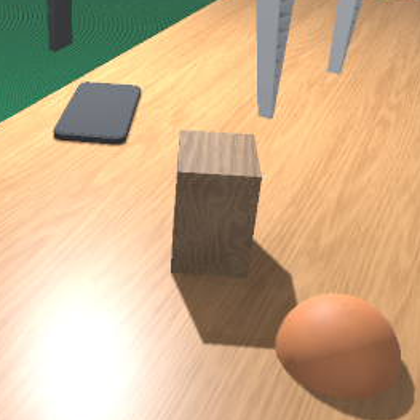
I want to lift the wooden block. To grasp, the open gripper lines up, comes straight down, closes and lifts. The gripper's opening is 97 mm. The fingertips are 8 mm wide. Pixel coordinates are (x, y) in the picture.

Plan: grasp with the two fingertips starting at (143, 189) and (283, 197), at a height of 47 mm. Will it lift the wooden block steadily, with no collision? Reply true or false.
true
